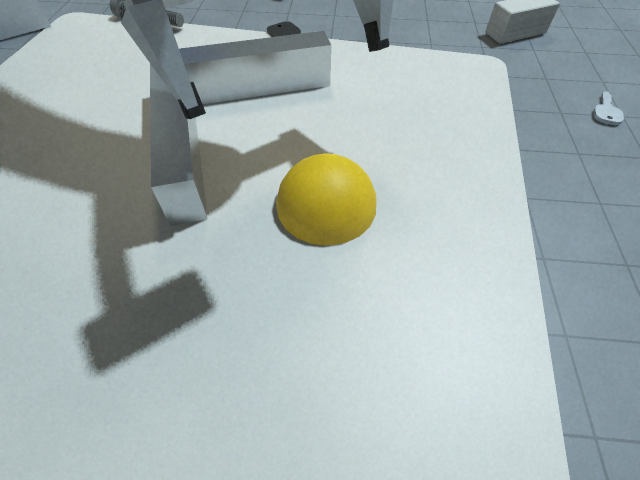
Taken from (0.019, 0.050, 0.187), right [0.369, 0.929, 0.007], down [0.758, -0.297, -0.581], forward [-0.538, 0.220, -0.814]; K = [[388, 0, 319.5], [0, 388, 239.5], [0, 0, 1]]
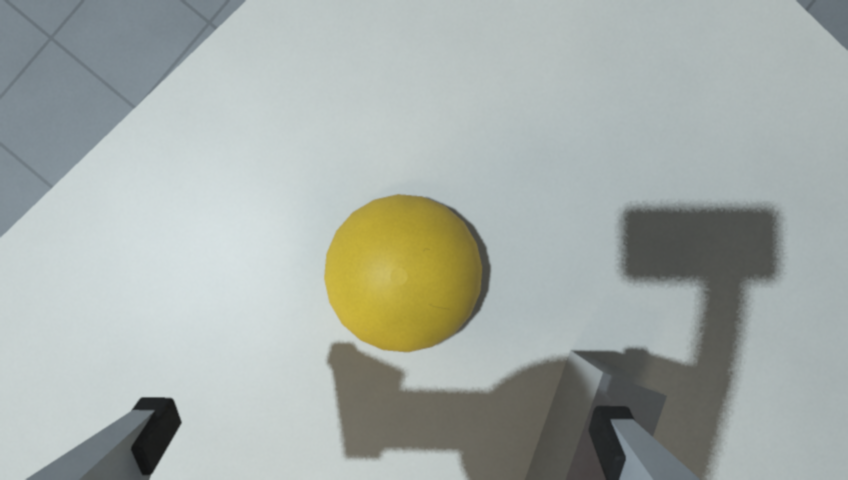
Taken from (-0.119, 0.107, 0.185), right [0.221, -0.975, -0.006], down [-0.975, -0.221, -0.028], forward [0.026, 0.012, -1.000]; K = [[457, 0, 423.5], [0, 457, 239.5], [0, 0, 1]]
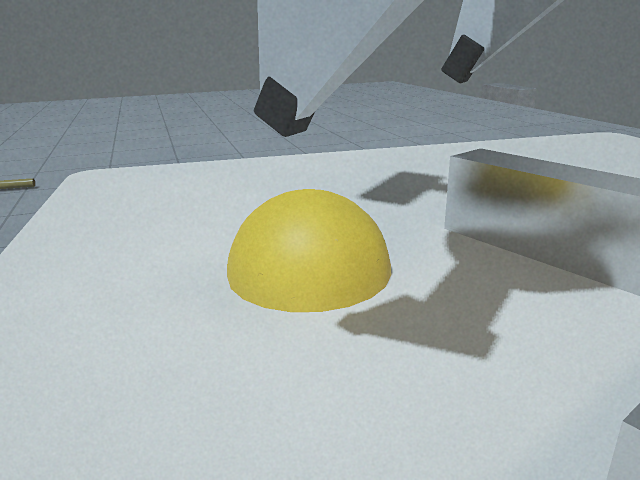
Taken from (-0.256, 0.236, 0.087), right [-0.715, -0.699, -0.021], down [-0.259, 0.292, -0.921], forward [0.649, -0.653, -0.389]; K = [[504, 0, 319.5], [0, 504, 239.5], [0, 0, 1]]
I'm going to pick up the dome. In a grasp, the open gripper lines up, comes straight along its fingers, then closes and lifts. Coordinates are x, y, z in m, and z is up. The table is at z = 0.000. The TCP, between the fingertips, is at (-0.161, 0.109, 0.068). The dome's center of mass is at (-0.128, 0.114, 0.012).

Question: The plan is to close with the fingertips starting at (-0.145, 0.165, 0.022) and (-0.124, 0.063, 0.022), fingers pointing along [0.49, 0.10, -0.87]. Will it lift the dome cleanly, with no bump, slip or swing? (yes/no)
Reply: no
